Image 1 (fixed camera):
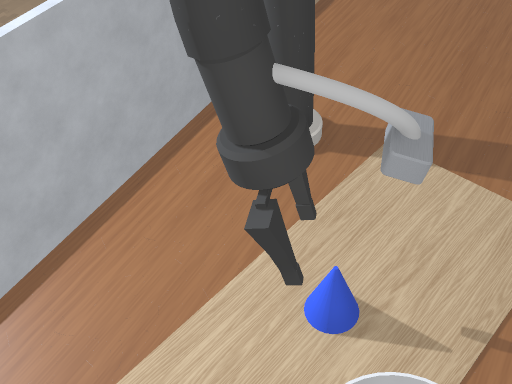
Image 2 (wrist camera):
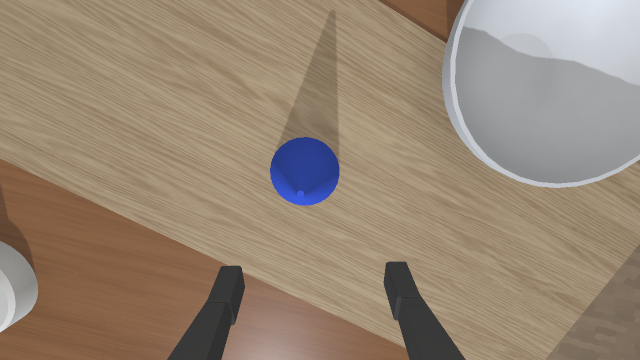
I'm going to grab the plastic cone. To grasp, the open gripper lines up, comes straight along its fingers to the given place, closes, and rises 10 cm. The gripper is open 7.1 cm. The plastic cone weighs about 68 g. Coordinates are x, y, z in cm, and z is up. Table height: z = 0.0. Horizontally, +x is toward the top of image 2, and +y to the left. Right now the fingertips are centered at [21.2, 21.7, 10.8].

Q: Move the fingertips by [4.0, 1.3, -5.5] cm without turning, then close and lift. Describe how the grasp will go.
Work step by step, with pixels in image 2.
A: Open fingertips: [241, 177] and [347, 175]
Their height above the table: 5.2 cm
Way in: clear.
The fingers overlap it by 2.4 cm from their tips.
Width at the pads: 2.1 cm
Once gripped, the pads press on it about 20° from head-on.
Weight: about 68 g
Center of mass: [304, 176]
The pads can hold that.
Answer: It's held firmly, and lifts cleanly.

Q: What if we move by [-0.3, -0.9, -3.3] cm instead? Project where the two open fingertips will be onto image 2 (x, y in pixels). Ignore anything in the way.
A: [271, 252] and [385, 249]

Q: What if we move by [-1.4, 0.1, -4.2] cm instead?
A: [259, 261] and [366, 258]
